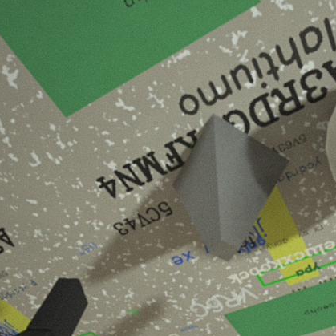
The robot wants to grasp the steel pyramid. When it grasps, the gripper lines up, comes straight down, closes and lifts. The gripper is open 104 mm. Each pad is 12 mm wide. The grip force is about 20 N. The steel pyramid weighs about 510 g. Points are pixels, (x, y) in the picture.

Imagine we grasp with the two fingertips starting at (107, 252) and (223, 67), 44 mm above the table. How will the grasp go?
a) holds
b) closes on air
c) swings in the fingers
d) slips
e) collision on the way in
b
